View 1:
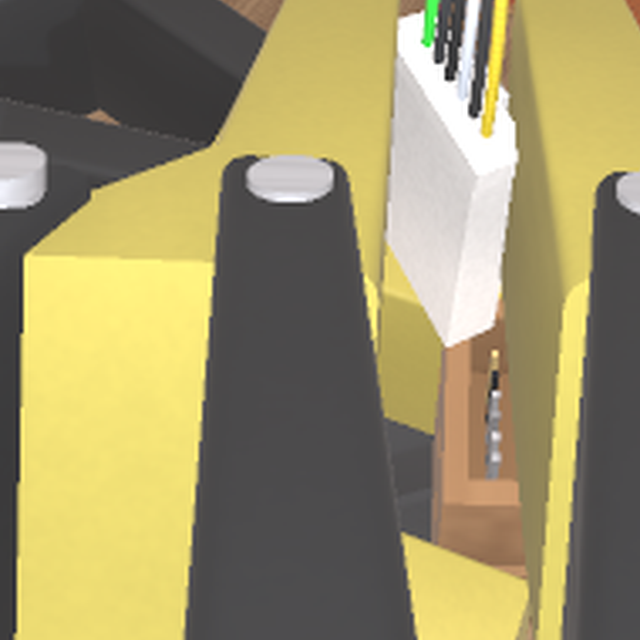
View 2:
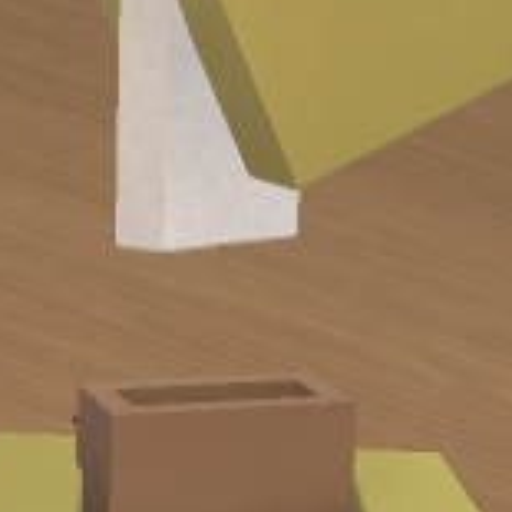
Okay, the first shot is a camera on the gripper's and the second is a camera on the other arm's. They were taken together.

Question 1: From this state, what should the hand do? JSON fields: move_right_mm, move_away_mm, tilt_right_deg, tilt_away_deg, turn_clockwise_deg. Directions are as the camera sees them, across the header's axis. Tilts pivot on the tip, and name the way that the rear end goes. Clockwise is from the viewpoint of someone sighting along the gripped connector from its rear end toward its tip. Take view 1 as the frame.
{"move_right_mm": 7.3, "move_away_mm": -3.2, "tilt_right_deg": -2, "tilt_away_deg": -1, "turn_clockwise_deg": 29}
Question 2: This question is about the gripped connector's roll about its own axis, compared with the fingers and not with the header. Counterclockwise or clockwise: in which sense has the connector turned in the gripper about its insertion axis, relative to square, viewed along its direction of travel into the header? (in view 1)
Counterclockwise
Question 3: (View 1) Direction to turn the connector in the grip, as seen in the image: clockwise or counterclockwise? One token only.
clockwise
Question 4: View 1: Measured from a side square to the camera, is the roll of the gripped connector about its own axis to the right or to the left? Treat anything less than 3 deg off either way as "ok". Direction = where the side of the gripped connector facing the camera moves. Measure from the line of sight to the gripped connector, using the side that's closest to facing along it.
right
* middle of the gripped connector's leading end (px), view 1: (429, 269)
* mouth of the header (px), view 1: (497, 395)
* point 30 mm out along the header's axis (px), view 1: (526, 187)
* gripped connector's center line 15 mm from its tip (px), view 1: (445, 158)
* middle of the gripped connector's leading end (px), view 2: (210, 242)
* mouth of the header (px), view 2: (217, 392)
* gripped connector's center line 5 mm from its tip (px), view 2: (211, 173)
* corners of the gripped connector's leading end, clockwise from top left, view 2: (115, 247), (250, 232), (297, 237), (163, 254)
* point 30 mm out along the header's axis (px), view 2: (234, 7)
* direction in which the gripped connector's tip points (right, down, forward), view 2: [-0.02, 1.00, 0.08]
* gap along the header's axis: 13.0 mm
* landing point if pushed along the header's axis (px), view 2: (202, 419)
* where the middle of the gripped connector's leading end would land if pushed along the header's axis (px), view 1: (422, 353)
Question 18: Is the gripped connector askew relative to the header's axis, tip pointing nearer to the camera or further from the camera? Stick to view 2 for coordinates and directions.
nearer
